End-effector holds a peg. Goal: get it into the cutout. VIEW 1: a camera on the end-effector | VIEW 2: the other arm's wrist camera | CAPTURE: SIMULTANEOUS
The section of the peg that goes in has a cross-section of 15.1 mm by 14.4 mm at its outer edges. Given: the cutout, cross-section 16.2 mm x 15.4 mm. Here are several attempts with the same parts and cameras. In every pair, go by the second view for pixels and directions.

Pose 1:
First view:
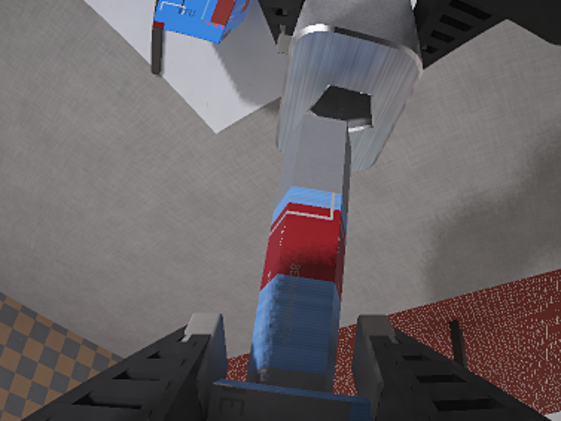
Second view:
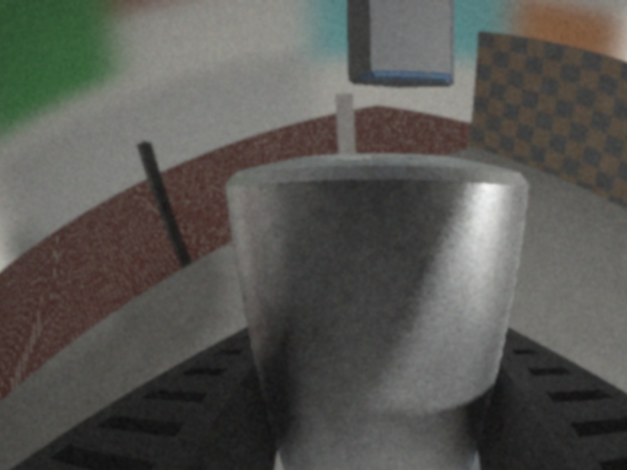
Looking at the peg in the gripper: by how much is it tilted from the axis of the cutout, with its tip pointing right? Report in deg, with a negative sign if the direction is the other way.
1
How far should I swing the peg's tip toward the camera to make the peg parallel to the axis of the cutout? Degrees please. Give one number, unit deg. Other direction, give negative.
3
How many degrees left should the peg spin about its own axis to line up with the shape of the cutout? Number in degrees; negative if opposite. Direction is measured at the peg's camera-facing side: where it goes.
3
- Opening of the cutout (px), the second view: (370, 157)
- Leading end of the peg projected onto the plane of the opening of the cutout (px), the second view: (403, 157)

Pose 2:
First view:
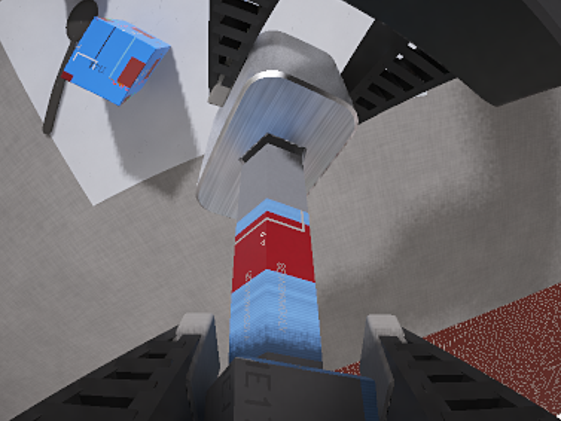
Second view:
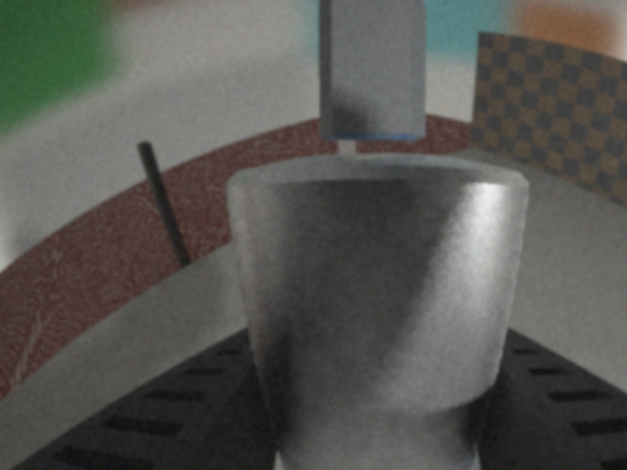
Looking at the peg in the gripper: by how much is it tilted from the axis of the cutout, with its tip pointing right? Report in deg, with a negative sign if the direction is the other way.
0
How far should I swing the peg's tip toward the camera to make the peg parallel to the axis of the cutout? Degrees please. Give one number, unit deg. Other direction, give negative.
0
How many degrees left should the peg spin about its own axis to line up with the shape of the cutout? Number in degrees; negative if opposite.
0
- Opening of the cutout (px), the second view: (370, 157)
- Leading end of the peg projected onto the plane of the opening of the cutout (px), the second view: (372, 157)

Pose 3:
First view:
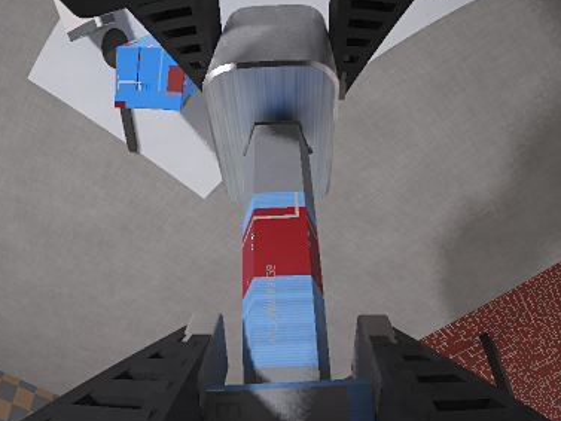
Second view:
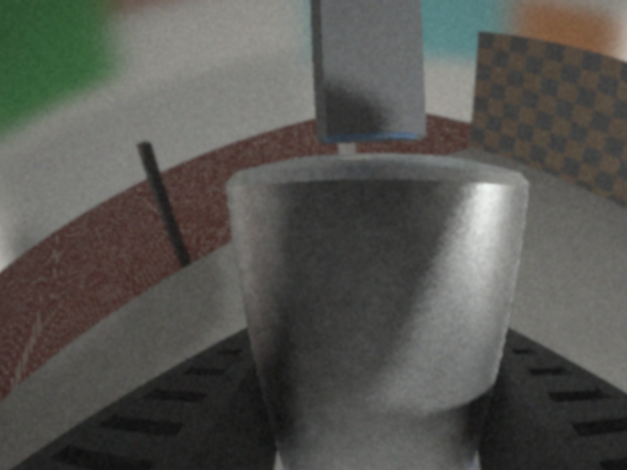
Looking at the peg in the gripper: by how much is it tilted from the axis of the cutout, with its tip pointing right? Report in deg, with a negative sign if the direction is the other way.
2
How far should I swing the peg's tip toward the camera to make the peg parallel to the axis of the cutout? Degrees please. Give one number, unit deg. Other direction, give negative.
-2
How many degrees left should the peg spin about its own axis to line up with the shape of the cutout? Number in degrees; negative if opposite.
-1
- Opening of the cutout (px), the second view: (370, 157)
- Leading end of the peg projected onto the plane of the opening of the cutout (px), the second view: (370, 157)
